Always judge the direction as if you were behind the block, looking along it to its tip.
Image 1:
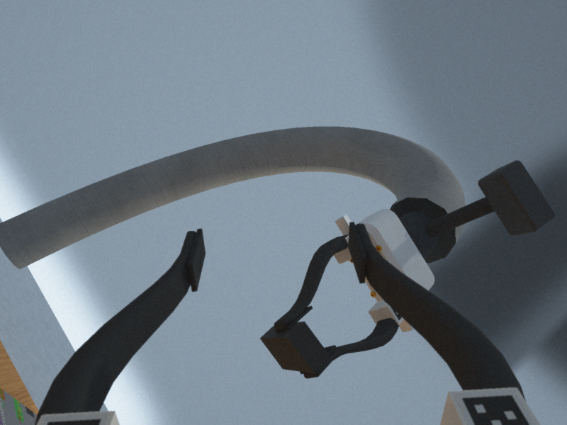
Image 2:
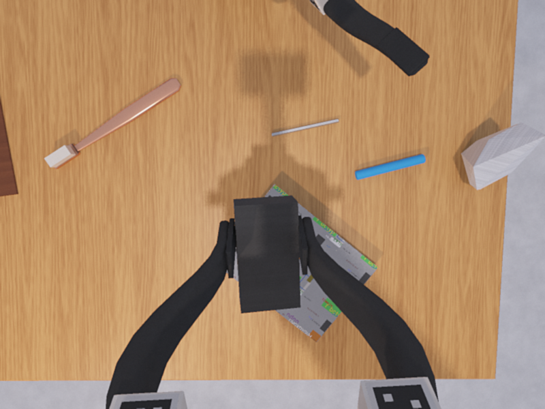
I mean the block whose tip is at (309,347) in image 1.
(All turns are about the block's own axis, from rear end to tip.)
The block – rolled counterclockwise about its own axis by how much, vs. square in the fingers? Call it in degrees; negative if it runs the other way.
-6

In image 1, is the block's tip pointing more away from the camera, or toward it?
toward
